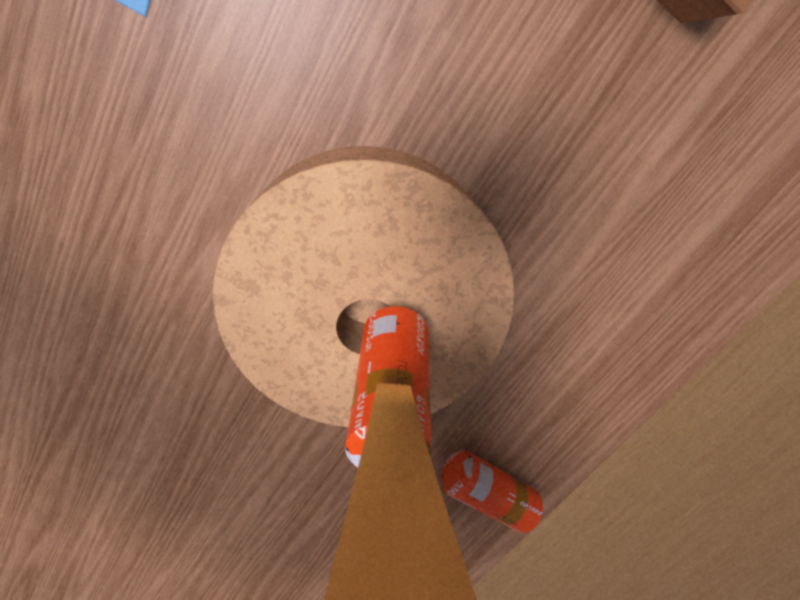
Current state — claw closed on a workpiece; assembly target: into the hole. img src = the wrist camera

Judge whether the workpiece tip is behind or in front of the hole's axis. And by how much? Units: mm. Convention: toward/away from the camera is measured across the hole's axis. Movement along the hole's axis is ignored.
0 mm

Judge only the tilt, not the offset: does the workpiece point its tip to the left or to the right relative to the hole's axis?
Right

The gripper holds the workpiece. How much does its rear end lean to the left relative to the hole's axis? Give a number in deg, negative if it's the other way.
+6

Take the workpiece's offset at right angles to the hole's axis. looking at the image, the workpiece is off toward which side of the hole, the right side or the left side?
the right side

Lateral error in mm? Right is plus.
12 mm

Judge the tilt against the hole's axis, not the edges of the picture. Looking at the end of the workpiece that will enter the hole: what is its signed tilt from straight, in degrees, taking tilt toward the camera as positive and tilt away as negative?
9°

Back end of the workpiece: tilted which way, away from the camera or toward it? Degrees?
Away from the camera, 9°
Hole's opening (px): (368, 327)
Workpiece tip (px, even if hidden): (396, 329)
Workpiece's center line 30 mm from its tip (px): (392, 381)
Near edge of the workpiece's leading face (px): (395, 307)
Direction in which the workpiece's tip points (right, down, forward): [0.04, -0.58, 0.81]
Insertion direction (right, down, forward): [-0.06, -0.45, 0.89]
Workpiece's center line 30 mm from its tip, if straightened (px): (400, 370)
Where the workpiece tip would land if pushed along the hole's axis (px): (395, 325)
